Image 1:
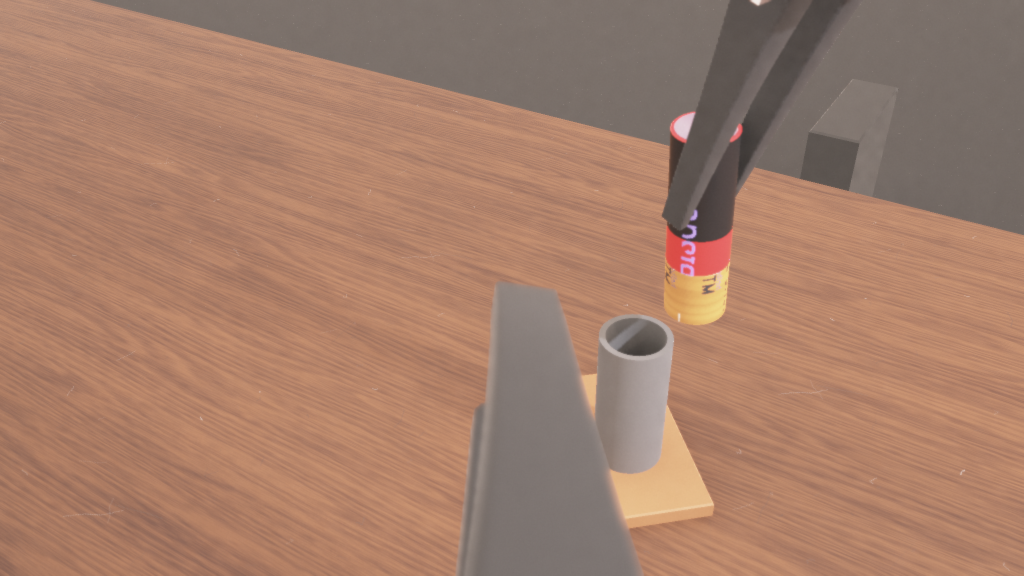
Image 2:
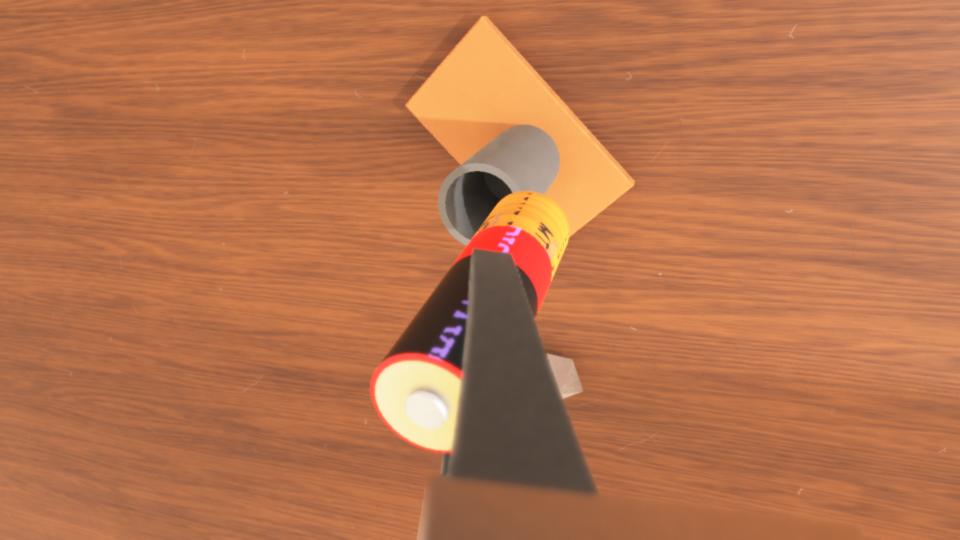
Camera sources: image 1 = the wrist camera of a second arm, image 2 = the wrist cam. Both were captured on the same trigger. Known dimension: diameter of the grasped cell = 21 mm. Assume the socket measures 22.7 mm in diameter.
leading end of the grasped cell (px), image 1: (694, 305)
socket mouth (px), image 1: (636, 336)
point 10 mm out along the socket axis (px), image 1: (638, 314)
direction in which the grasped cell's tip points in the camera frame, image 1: [0.07, 0.78, 0.62]
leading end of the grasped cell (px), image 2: (529, 228)
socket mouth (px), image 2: (480, 207)
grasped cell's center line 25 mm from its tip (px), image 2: (503, 274)
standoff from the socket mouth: 20 mm
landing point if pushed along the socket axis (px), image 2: (545, 203)
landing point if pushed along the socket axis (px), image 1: (688, 351)
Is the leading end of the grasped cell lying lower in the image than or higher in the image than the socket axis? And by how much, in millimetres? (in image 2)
3 mm higher
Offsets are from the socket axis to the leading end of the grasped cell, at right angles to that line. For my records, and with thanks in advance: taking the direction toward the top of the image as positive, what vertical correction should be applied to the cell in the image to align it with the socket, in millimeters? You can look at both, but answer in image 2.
-3 mm
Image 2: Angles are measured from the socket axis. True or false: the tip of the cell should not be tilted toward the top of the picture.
True
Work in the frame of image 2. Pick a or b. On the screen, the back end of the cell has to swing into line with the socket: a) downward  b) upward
b
